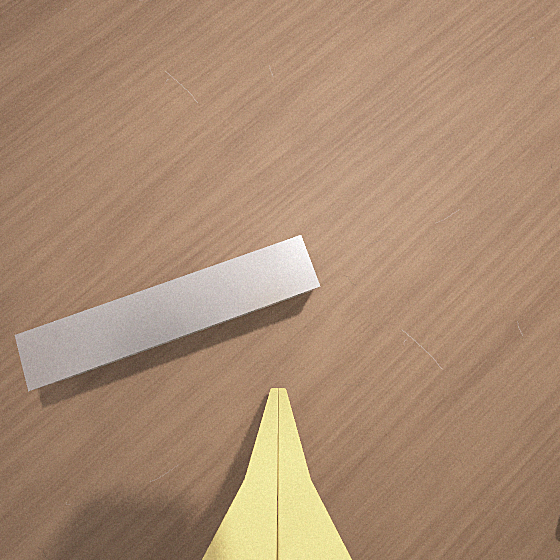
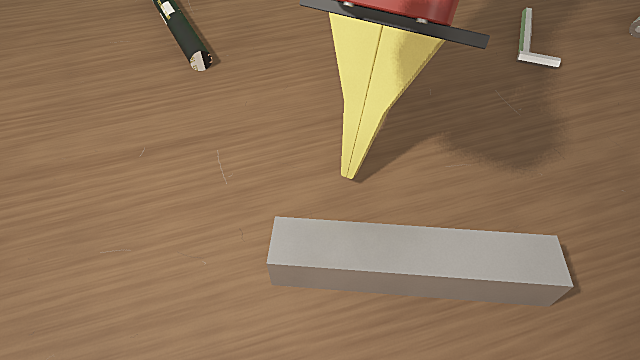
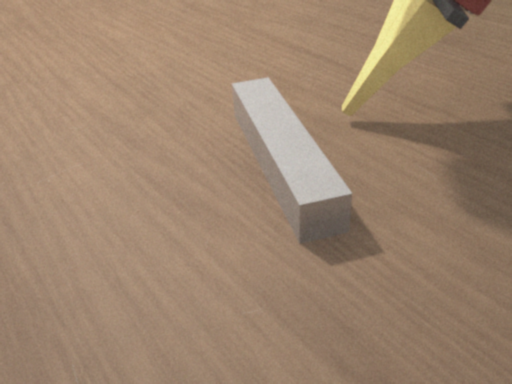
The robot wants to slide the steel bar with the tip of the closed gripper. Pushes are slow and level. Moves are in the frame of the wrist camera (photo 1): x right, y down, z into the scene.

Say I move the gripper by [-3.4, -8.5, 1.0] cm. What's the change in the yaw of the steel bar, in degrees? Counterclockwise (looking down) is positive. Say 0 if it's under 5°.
43

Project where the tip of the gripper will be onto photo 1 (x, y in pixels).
[210, 216]

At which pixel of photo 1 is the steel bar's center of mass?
[179, 310]

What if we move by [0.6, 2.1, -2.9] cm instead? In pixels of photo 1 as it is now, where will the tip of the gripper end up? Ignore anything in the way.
[293, 486]
